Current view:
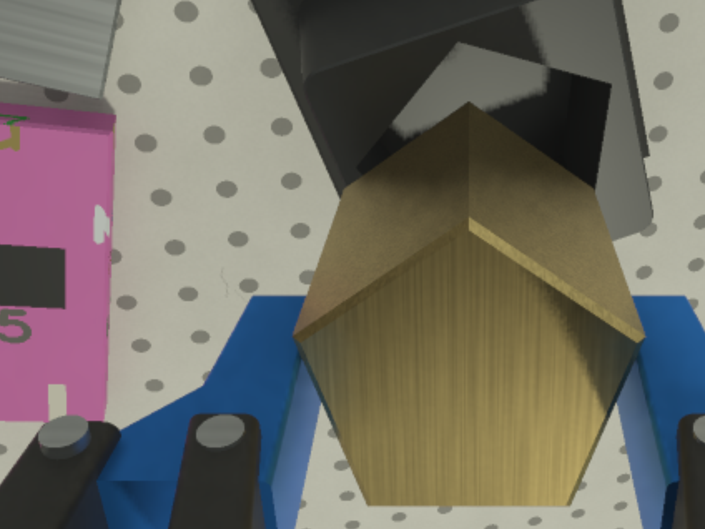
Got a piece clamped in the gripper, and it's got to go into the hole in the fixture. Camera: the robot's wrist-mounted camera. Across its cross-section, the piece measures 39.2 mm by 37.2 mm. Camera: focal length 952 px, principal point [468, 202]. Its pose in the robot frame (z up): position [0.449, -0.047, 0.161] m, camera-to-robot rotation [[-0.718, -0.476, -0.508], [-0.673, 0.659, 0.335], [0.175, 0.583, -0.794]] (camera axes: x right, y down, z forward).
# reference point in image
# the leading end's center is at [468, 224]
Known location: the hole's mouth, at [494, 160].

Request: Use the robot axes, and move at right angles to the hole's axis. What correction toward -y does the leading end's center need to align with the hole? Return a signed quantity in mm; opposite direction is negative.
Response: 7.3
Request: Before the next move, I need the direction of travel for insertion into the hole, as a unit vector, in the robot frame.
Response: [0.00, 0.00, -1.00]
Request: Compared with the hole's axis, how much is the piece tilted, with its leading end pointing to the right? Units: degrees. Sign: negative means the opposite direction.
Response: 5
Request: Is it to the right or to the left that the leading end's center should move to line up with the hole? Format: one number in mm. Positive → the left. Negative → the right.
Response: -7.2
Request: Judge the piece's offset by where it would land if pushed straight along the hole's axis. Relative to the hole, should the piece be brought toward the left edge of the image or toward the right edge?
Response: It should be brought toward the right edge.
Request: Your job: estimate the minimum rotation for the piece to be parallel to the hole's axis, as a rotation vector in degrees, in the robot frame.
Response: [-4, -18, 0]
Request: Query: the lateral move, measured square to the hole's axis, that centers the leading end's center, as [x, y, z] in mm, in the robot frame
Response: [-1.8, -7.3, 0.0]
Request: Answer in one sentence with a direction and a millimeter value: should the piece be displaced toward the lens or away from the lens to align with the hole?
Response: It should be displaced 2.3 mm toward the lens.
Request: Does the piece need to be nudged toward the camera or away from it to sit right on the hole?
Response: Toward it
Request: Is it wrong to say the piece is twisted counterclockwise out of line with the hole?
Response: Yes
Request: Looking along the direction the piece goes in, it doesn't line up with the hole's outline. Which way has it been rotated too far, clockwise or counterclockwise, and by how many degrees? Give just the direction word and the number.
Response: clockwise 16
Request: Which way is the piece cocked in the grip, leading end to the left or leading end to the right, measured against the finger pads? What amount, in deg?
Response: 0 degrees
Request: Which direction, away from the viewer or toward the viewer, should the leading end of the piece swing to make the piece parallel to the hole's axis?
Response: Toward
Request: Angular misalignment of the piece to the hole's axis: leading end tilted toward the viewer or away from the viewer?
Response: Away
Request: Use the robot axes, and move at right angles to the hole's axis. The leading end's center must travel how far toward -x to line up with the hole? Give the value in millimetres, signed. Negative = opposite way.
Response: 1.8
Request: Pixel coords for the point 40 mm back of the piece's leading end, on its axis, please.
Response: [468, 350]
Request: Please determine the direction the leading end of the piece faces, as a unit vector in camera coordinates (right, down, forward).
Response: [0.00, -0.36, 0.93]
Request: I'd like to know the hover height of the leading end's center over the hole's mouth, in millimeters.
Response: 11.5 mm
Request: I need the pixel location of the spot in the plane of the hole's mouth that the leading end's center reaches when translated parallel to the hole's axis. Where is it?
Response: [457, 183]
